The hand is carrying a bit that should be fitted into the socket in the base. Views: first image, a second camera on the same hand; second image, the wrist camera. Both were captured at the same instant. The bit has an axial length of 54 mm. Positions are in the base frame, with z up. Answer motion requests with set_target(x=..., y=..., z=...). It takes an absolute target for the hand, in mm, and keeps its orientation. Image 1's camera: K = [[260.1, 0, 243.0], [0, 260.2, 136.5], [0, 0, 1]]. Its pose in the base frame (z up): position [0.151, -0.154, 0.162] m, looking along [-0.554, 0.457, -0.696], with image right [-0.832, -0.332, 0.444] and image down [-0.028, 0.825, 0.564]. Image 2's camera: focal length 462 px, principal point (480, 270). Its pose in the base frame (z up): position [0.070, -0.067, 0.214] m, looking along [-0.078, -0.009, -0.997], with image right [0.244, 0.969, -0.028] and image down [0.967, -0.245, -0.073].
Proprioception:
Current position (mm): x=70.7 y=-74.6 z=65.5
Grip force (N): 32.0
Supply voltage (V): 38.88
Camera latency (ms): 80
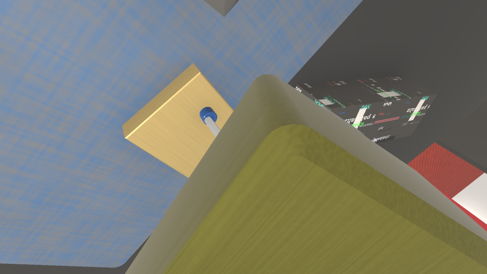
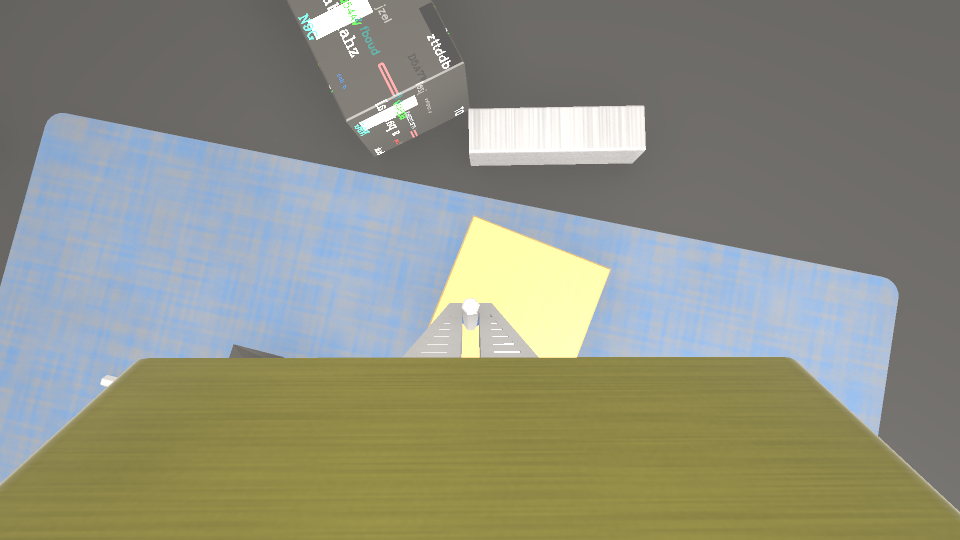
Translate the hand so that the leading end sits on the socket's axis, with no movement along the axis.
set_target(x=67.1, y=-73.5, z=65.5)
